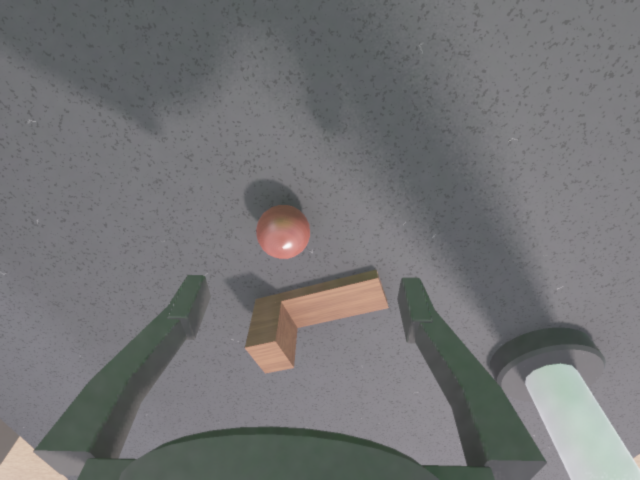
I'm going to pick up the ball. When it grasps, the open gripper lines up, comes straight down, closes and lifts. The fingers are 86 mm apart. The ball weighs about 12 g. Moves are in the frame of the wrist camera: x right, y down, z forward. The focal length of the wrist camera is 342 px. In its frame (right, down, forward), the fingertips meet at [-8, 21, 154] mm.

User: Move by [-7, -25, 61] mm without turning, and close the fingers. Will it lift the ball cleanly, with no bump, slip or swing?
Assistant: Yes

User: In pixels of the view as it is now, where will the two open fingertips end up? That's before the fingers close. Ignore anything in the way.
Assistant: [228, 234] and [364, 235]

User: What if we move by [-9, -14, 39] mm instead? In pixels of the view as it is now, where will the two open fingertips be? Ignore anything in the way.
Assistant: [216, 252] and [367, 254]

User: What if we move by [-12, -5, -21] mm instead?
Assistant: [160, 281] and [379, 283]
